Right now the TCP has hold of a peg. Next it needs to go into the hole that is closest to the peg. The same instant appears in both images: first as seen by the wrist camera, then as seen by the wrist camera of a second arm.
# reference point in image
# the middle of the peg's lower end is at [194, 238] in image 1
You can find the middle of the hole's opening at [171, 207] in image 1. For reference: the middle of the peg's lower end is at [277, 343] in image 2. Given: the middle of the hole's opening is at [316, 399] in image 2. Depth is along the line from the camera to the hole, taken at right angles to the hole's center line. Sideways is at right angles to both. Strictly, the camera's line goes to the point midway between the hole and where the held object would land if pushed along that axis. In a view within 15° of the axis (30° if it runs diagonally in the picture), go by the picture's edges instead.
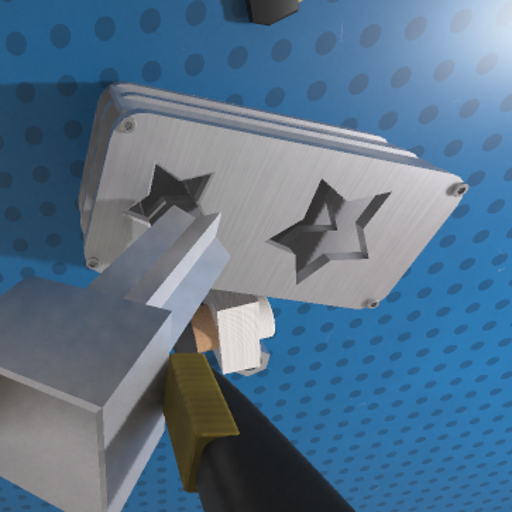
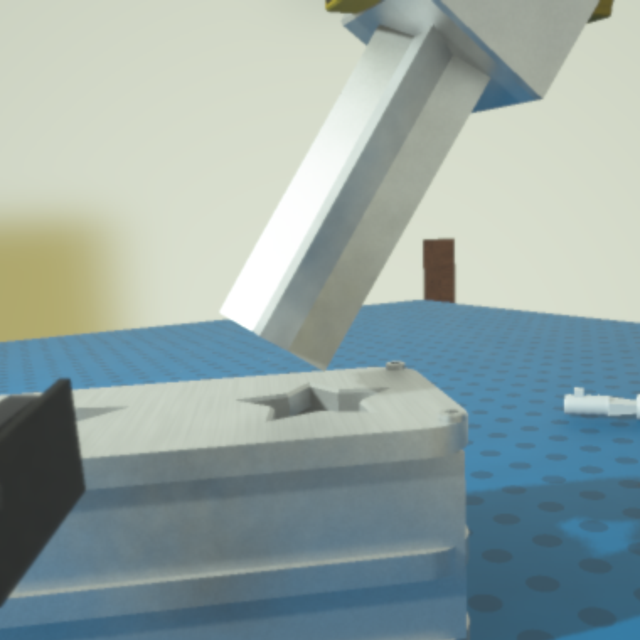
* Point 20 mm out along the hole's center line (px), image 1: [181, 228]
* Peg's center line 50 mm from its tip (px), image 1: [147, 294]
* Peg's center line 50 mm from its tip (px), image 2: [368, 180]
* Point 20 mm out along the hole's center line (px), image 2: [311, 325]
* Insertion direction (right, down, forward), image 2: [0.05, 0.97, 0.24]
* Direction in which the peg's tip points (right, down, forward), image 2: [-0.49, 0.87, 0.06]
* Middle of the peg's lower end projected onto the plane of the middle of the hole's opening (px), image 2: [281, 397]
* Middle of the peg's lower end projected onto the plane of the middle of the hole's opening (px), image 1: [185, 222]
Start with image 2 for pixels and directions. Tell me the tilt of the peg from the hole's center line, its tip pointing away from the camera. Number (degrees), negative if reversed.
-7
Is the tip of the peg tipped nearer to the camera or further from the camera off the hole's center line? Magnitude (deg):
Nearer, 7°
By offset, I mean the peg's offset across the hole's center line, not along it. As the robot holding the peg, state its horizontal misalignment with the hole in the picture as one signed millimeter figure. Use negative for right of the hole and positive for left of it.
+9.4 mm
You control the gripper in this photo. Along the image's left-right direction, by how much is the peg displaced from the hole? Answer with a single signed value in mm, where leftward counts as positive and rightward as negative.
+9.4 mm
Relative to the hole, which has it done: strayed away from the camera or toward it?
away
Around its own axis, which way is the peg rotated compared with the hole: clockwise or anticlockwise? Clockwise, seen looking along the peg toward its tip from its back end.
Anticlockwise
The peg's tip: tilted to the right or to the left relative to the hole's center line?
Left
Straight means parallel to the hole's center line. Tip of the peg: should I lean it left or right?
Right.
